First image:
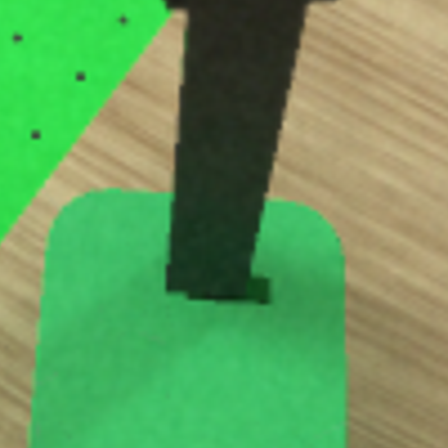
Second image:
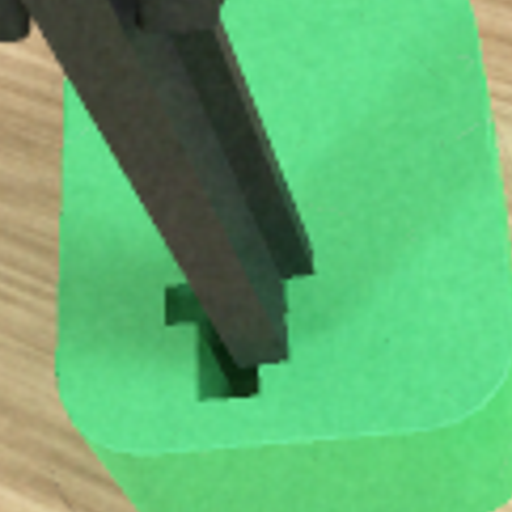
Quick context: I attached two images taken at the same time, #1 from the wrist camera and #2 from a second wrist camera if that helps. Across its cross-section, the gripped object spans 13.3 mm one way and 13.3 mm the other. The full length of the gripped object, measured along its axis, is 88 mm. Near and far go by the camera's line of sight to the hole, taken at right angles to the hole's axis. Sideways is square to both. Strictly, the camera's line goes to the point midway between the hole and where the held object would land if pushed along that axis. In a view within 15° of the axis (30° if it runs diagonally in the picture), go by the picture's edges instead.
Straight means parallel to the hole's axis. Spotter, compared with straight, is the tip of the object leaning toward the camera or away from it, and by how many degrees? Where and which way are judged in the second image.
Away from the camera, 5.3°
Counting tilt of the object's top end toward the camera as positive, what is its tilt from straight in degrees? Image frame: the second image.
5.3°
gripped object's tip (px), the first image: (205, 259)
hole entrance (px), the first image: (229, 262)
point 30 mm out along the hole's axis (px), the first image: (248, 197)
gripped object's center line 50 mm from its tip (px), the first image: (227, 102)
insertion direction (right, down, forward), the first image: [-0.12, 0.57, 0.81]
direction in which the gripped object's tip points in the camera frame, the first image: [-0.11, 0.64, 0.76]
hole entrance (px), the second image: (226, 337)
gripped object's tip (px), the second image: (259, 307)
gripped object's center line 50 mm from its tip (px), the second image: (163, 120)
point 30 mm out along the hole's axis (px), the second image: (165, 218)
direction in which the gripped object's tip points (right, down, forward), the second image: [0.24, 0.50, 0.83]
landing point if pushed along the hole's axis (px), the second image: (266, 323)
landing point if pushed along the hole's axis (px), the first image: (203, 267)
